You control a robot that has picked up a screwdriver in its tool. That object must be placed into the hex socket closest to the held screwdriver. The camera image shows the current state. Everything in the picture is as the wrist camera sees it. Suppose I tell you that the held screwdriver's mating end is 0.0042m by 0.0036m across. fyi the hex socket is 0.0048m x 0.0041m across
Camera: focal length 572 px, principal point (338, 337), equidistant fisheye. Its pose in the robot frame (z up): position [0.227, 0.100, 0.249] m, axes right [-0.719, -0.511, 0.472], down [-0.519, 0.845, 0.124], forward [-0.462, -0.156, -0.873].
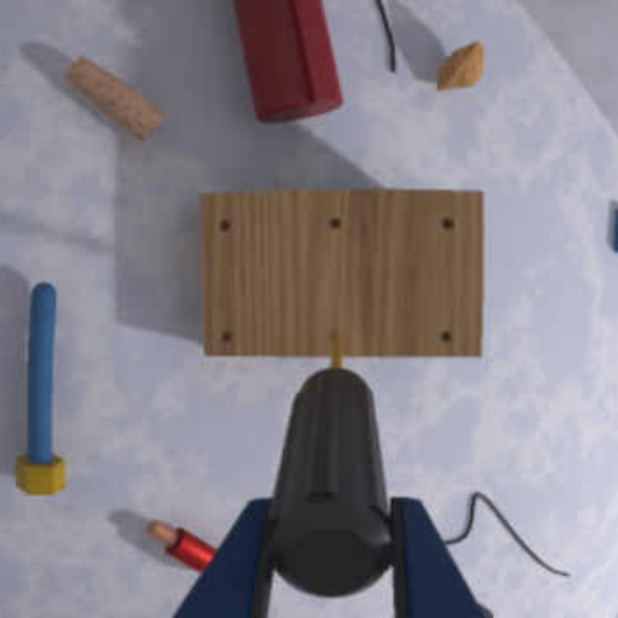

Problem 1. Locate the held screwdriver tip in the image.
(337, 335)

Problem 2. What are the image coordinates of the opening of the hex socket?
(335, 337)

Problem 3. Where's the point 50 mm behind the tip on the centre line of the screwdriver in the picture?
(336, 378)

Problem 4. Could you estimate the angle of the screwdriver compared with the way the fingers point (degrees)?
13 deg

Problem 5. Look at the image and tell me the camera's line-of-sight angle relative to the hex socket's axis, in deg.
9 deg

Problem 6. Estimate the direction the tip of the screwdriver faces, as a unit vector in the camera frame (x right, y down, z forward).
[0.01, -0.27, 0.96]

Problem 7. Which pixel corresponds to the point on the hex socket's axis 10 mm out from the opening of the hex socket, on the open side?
(334, 340)

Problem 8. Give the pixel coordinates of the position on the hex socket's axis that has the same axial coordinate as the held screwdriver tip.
(335, 337)

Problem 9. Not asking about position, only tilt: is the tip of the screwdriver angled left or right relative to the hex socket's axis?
left

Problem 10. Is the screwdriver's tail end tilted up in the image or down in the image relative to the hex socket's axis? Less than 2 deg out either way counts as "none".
down

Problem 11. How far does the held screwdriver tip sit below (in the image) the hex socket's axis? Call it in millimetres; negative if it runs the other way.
-1

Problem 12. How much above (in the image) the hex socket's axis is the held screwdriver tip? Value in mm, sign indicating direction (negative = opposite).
1

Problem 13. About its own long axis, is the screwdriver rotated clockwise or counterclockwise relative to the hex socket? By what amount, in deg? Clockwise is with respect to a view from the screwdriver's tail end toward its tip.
Hard to tell from this view: probably between 12 deg clockwise and 28 deg counterclockwise. I'd look again from closer, or from another side.

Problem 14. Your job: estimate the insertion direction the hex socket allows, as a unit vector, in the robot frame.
[-0.41, -0.30, -0.86]

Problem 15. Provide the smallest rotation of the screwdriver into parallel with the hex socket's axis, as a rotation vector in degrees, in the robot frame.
[4, 5, -4]

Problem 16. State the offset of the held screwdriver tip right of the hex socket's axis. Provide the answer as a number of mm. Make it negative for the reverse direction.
1
